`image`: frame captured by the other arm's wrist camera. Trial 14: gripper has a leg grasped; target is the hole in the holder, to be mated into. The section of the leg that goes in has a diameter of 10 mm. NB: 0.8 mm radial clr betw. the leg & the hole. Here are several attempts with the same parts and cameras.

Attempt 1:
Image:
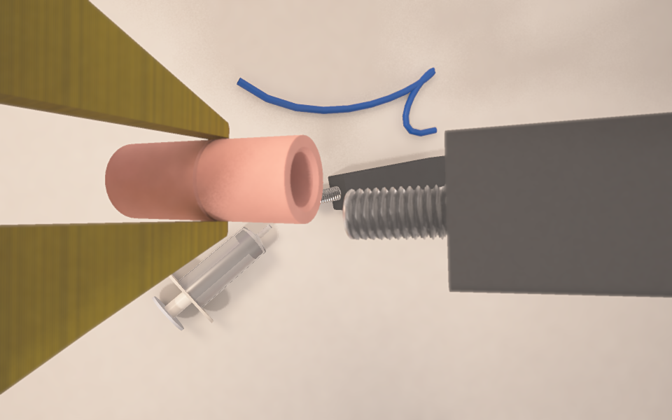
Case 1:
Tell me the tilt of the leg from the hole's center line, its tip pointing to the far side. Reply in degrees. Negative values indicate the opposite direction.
-1
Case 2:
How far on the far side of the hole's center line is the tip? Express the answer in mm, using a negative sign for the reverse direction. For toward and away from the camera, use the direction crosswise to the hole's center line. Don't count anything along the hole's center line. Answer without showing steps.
-2.5
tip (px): [350, 214]
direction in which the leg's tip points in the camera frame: [-0.94, 0.03, 0.35]

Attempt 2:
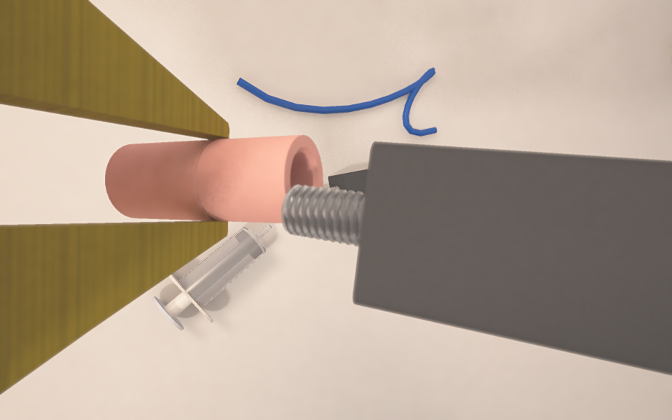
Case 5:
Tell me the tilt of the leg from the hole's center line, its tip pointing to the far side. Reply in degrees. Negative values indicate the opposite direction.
4
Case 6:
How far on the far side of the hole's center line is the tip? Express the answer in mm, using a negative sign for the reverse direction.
-6.5
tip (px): [294, 209]
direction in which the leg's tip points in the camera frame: [-0.89, -0.12, 0.44]

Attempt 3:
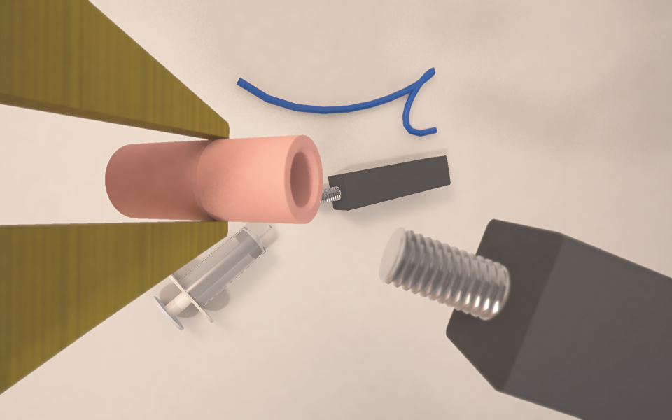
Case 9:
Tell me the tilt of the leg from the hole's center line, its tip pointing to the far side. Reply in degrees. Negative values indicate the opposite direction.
-28
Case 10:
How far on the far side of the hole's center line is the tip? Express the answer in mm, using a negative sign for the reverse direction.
-10.7
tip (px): [389, 253]
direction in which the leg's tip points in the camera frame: [-0.93, -0.35, -0.10]

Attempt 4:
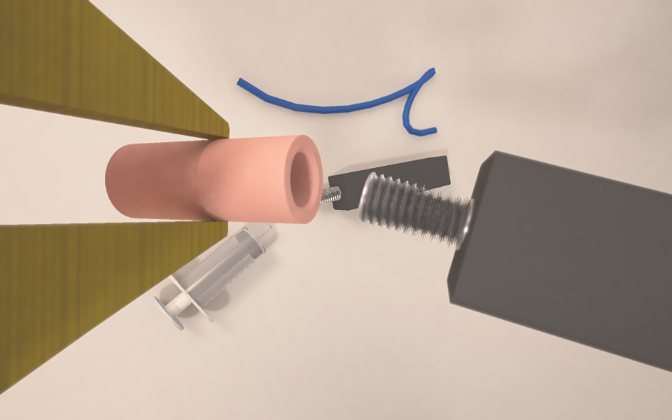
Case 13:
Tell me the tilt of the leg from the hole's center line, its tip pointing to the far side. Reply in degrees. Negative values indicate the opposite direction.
-8
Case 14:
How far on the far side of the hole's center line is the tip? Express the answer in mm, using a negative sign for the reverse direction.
-2.7
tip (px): [365, 196]
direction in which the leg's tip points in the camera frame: [-0.94, -0.27, 0.22]

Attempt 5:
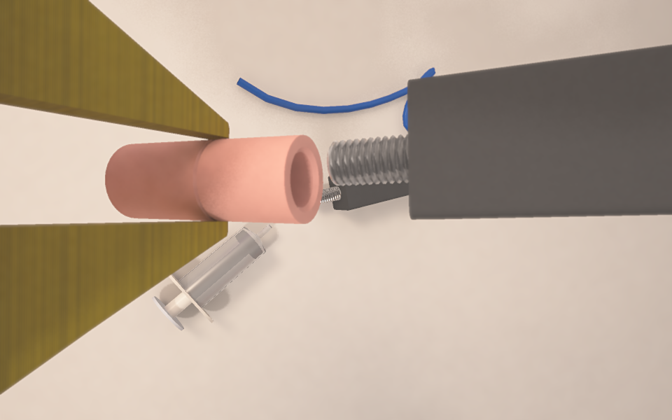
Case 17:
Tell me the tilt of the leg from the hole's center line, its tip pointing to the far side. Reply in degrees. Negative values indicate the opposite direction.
2
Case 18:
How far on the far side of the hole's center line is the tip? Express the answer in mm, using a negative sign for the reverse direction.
7.0
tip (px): [335, 163]
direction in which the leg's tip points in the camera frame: [-0.91, 0.02, 0.41]

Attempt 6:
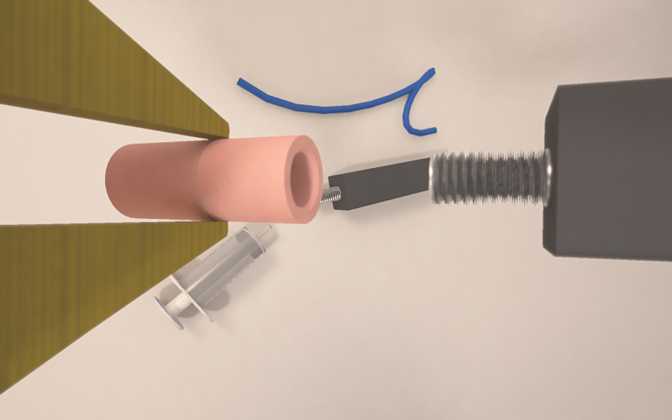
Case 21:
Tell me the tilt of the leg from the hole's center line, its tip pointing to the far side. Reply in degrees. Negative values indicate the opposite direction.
0
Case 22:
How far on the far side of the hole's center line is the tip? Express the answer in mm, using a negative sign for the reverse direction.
0.0
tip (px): [432, 178]
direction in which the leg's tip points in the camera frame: [-0.93, -0.02, 0.37]

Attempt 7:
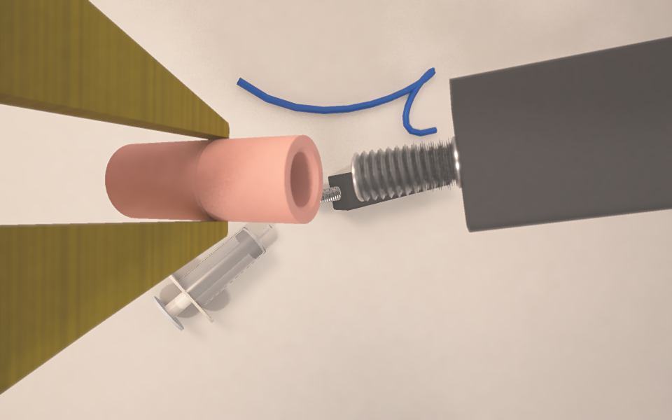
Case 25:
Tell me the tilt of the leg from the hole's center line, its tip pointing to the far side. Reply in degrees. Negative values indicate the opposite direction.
-6
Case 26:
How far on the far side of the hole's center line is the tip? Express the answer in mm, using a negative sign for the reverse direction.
-0.4
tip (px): [357, 177]
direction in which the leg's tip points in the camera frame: [-0.95, 0.12, 0.27]
